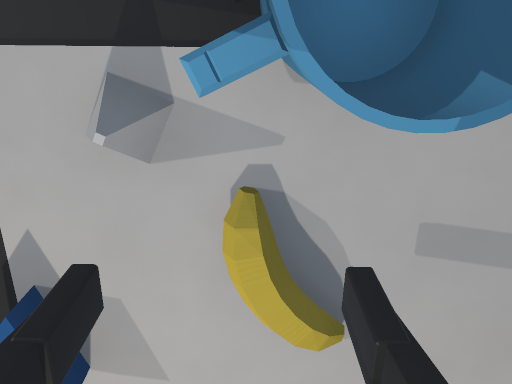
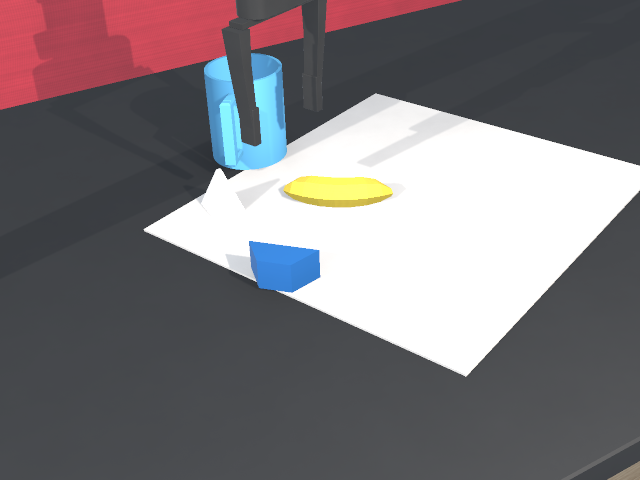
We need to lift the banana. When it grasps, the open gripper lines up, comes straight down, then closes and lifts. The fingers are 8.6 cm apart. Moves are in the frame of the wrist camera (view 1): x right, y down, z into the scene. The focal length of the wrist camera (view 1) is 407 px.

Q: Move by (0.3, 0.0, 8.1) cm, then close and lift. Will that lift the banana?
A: Yes.
